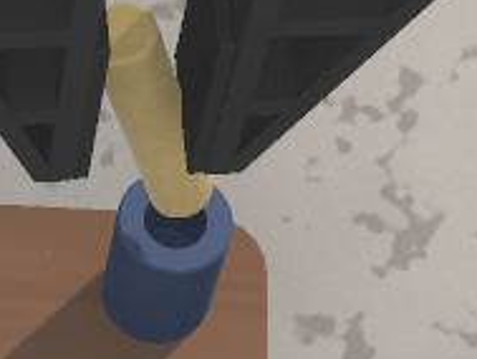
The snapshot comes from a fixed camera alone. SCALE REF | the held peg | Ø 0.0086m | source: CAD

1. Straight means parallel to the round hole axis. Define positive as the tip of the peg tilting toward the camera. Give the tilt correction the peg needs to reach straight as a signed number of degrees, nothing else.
6
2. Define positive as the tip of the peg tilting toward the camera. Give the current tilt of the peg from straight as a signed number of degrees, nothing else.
-6
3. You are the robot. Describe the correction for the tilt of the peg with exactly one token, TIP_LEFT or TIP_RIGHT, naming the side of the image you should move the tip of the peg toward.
TIP_LEFT
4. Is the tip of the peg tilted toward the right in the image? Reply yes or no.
yes
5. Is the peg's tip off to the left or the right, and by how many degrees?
The right, 16°
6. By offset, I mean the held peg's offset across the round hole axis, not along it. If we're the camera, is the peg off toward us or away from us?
away from us
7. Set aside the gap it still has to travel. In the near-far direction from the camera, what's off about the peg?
It's too far from the camera.
